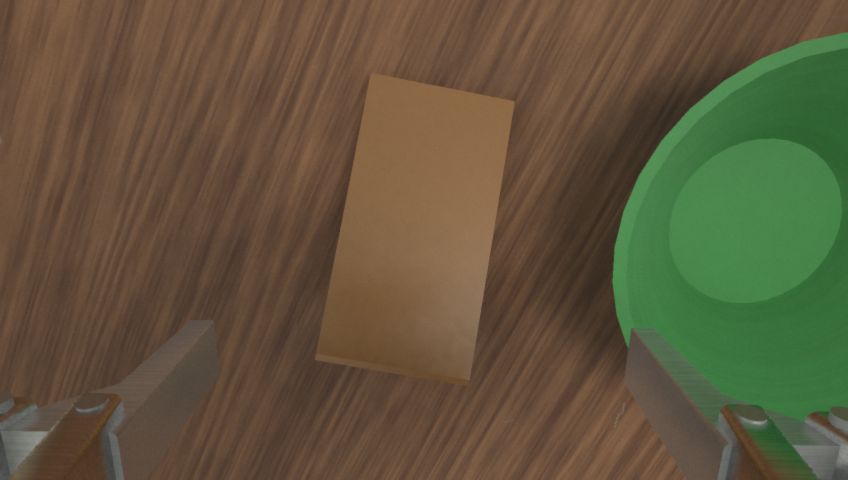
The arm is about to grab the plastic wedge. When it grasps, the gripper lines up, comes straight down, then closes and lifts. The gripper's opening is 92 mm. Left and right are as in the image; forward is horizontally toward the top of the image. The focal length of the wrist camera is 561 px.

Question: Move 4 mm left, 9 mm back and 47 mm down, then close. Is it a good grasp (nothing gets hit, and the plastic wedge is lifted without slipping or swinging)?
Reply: Yes.
